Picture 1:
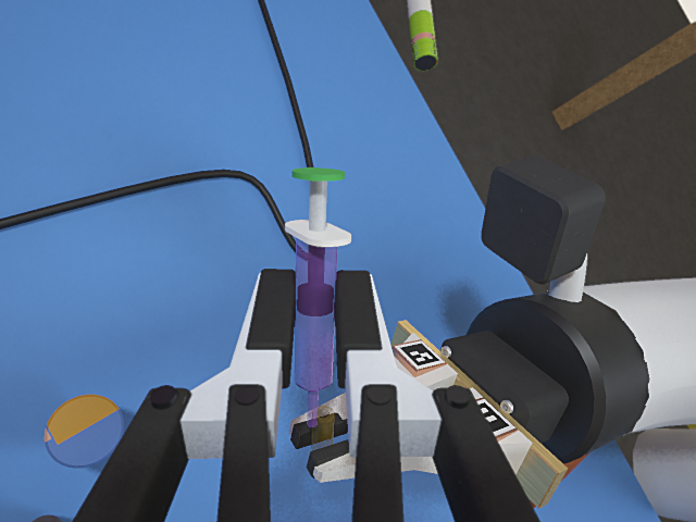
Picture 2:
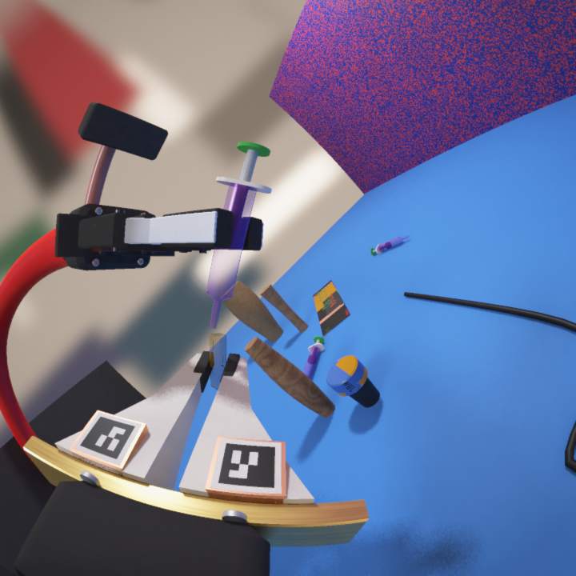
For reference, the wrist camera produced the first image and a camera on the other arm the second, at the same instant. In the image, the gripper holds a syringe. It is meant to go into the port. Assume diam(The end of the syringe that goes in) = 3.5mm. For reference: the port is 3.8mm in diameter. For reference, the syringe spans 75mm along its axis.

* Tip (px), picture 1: x=312, y=424
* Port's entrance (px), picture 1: x=323, y=413
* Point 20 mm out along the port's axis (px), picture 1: x=324, y=365
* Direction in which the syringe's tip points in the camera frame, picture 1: [-0.04, 0.95, 0.31]
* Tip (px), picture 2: x=213, y=327
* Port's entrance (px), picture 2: x=217, y=335
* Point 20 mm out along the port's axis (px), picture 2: x=218, y=285
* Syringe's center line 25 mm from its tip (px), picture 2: x=223, y=270
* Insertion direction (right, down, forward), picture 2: [-0.06, 0.99, 0.12]
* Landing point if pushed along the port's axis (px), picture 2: x=213, y=330
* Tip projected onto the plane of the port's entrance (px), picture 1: x=312, y=427
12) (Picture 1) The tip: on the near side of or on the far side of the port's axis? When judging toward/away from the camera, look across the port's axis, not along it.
Near side
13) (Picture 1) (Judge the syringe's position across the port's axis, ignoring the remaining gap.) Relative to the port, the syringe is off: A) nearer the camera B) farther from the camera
A
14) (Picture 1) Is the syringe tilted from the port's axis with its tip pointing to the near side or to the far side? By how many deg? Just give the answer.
12 deg to the near side
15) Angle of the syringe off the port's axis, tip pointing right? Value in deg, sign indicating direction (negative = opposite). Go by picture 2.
-9
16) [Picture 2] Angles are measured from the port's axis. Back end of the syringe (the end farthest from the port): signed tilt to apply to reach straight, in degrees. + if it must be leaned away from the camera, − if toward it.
9°
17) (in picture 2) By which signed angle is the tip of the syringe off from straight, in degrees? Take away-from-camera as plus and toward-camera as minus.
+9°
